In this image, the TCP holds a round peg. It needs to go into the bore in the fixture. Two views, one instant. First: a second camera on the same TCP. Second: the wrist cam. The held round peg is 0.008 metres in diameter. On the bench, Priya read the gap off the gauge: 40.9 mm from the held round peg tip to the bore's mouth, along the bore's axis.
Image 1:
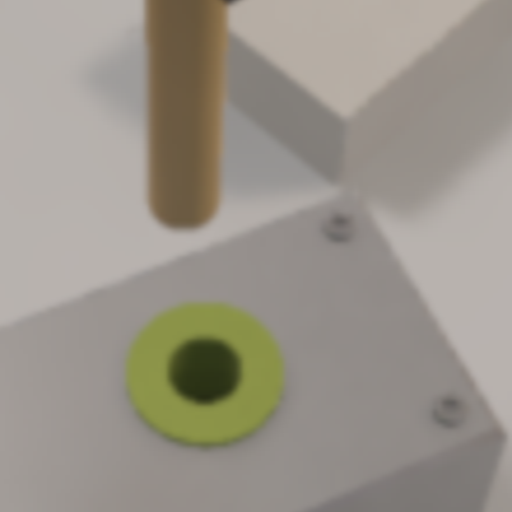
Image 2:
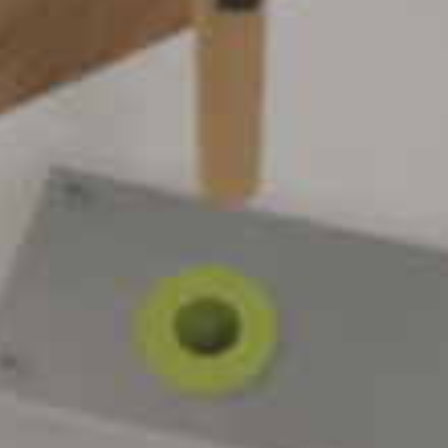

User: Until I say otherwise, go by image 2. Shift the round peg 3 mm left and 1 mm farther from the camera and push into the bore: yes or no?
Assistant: Yes. It's already straight, so go ahead.
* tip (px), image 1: [183, 200]
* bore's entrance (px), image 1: [205, 370]
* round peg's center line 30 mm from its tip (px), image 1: [186, 30]
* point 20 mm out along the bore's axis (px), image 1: [208, 290]
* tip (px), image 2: [229, 179]
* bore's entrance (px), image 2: [207, 326]
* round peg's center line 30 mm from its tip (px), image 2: [229, 30]
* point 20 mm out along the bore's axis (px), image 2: [205, 256]
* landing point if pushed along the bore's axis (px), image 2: [228, 333]
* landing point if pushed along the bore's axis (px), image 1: [180, 377]
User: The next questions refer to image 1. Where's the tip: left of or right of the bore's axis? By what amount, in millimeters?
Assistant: left, 3 mm
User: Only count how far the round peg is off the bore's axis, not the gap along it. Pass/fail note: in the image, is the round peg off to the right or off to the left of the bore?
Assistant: Off to the left
